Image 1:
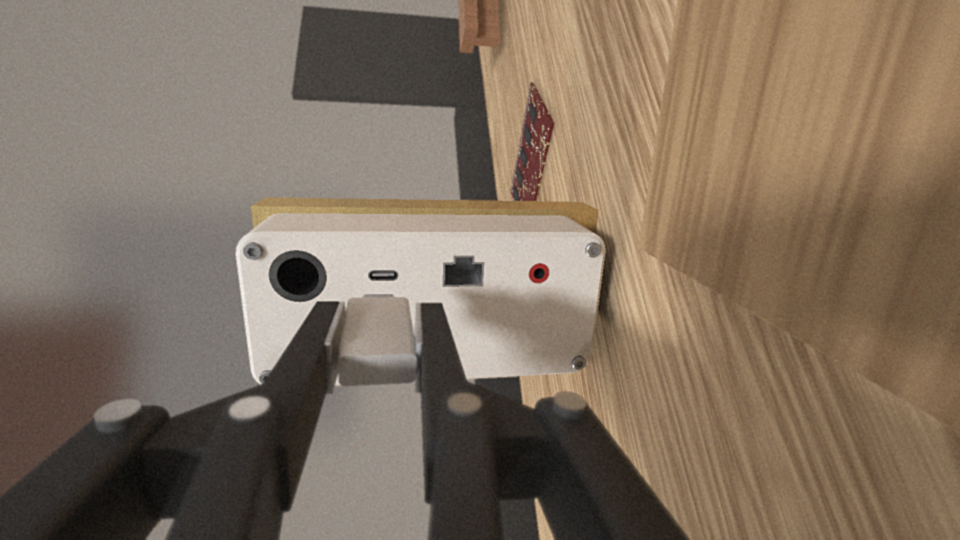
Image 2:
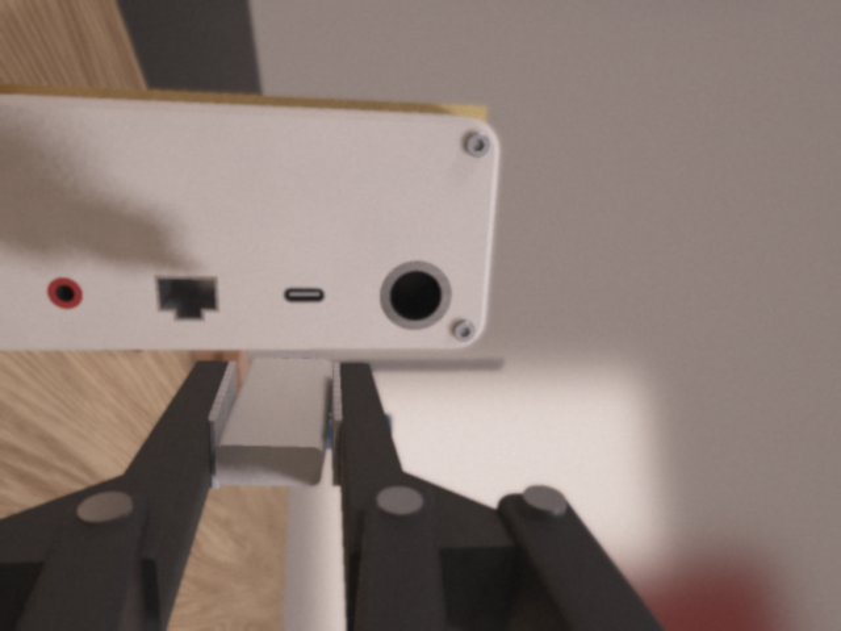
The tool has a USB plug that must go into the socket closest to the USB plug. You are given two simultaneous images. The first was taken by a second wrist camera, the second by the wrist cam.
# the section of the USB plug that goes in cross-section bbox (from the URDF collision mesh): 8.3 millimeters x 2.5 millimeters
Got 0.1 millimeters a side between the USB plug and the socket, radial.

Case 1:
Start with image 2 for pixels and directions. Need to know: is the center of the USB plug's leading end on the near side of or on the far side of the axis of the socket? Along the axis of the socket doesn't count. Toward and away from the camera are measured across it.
Far side

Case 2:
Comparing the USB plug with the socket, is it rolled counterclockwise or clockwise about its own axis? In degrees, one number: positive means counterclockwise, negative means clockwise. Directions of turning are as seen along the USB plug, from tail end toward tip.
-2

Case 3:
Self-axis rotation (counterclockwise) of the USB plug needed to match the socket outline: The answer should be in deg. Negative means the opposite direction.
+2

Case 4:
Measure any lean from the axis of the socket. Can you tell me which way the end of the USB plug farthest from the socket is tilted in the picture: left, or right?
Left

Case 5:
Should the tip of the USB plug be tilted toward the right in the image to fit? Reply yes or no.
no
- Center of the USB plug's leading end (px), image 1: [378, 298]
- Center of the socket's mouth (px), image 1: [383, 275]
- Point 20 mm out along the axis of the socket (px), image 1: [380, 299]
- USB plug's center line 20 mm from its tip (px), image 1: [378, 332]
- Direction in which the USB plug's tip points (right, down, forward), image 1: [-0.20, -0.31, 0.93]
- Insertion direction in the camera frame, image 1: [-0.16, -0.32, 0.93]
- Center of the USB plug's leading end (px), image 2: [297, 358]
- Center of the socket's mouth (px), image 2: [304, 295]
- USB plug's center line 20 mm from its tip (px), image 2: [284, 409]
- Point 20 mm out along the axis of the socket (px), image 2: [298, 325]
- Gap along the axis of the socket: 28 mm
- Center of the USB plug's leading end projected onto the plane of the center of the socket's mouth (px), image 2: [305, 310]
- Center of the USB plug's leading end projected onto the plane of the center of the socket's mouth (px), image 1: [382, 264]
